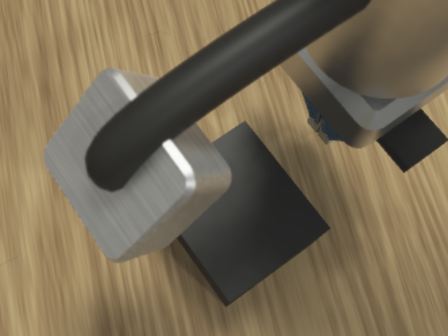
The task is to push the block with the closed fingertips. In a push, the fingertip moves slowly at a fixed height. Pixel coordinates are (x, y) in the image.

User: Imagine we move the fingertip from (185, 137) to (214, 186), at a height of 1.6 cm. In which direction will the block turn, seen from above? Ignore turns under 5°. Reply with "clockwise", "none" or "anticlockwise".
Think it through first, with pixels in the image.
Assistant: In the image, it goes mostly down.
The center of mass is at (235, 217).
The push's line passes through the center of mass.
Pushing down, through the center of mass, slides it with almost no turn.
Answer: none
